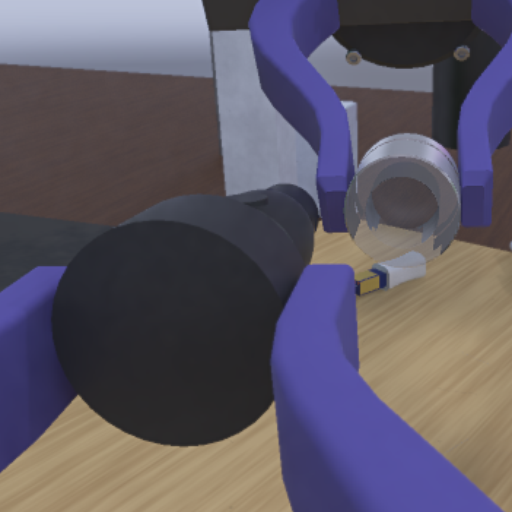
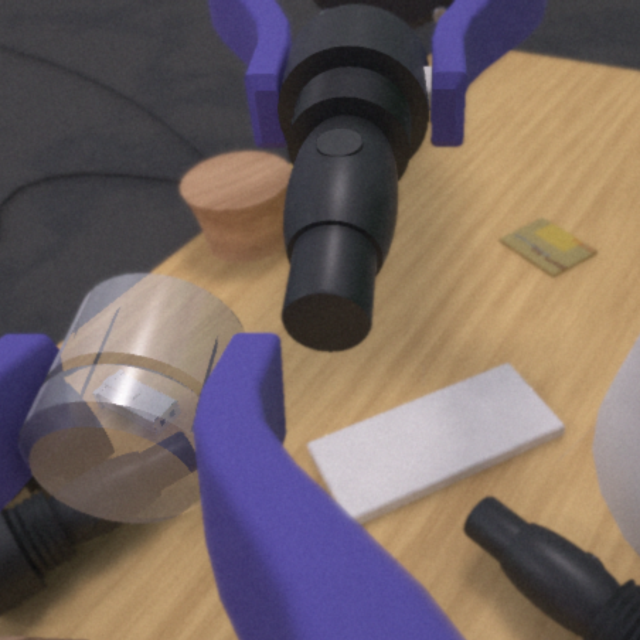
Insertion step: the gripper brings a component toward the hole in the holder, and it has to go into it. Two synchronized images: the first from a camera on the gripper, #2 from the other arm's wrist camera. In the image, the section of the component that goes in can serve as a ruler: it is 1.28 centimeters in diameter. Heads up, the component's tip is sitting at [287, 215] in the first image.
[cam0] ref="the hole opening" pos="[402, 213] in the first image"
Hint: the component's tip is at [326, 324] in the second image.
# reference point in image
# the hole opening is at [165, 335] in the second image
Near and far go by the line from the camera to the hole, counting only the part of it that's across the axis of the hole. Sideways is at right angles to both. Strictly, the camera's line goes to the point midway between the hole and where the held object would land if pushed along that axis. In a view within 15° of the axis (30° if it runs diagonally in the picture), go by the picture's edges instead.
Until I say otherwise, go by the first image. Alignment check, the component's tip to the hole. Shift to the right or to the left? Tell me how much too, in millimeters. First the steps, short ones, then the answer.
Leading end at [287, 215], hole at [402, 213]
Gap along the axis ≈ 2.2 mm
Pushed straight in, it lands at [289, 212]
Its miss has a component of 103.3 px to the left
Scale that way ≈ 5.09 px/mm
Offset = 103.3 / 5.09 = 20.3 mm
Answer: 20.3 mm right
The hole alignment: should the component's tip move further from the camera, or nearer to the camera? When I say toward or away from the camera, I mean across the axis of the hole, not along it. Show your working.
The first image: leading end at [287, 215], hole at [402, 213]
The second image: leading end at [326, 324], hole at [165, 335]
Let g be the gap along the axis, d the offset away from the first image's camera, and s the offset to the right in the first image
s ≈ -20.3 mm
In the first image it looks 5.1 mm out along the axis: 0.28 g + 0.93 d + 0.22 s = 5.1
In the second image it looks 8.6 mm out along the axis: 0.74 g - 0.41 d - 0.54 s = 8.6
Solving: g = 2.1 mm, d = 9.6 mm
Answer: nearer
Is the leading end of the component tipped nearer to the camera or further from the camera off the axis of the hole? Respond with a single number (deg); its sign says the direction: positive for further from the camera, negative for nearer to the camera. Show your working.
If it were straight, the component would be seen about 20° from end-on
It's seen about 17° from end-on
Its back end leans 20 - 17 = 3° nearer to the camera, so its leading end points further from the camera
Answer: 3
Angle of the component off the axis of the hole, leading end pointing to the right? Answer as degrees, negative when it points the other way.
2
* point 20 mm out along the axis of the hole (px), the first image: [395, 245]
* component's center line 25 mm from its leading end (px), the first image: [256, 247]
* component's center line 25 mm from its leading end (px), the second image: [341, 209]
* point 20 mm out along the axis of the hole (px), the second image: [196, 247]
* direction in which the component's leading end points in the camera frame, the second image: [-0.05, 0.75, -0.66]
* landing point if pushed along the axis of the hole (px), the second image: [324, 335]
